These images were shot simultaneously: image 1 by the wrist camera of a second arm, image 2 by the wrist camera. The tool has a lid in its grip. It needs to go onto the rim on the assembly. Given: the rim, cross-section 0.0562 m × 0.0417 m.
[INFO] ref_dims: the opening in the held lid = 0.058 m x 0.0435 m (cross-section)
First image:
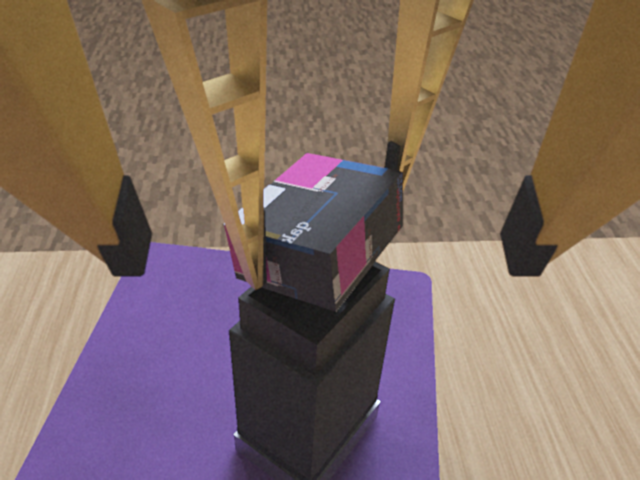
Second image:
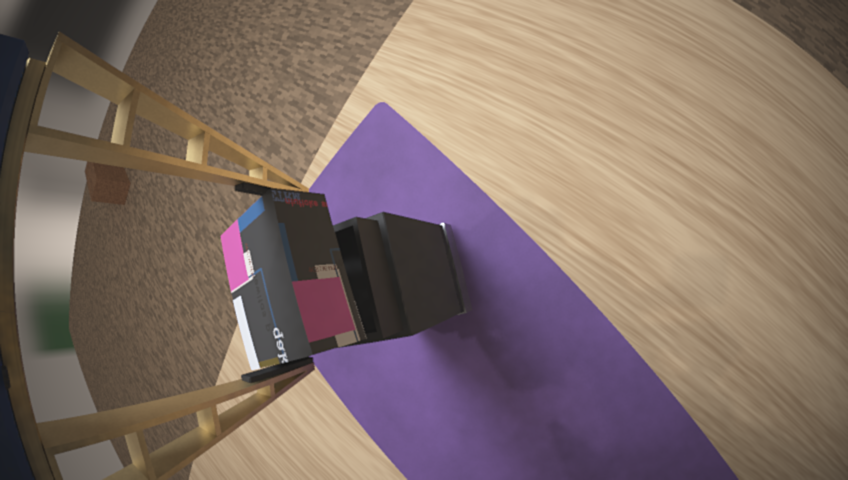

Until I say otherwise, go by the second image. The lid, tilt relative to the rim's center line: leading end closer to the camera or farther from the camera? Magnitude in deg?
9° closer
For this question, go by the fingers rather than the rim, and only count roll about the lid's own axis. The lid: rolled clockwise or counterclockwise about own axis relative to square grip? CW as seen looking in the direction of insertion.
Counterclockwise
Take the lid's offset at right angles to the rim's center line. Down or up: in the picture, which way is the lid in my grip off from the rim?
up
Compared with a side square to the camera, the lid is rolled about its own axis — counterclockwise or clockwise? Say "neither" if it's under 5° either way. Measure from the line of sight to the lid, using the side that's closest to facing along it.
Counterclockwise
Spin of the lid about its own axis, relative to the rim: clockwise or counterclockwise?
Counterclockwise
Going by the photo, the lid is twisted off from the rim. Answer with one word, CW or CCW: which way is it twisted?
CCW
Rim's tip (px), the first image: [316, 282]
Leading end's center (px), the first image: [323, 251]
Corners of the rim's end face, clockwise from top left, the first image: [237, 297], [316, 230], [390, 268], [317, 345]
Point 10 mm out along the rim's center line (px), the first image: [317, 265]
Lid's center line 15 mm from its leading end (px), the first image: [319, 222]
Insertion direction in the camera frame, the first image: [-0.04, 0.75, 0.66]
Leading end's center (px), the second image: [309, 281]
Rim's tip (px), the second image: [333, 286]
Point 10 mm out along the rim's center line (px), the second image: [319, 287]
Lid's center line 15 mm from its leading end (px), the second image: [282, 284]
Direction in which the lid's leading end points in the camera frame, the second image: [0.54, 0.00, 0.84]
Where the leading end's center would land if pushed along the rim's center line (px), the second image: [331, 279]
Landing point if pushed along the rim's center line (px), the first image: [321, 278]
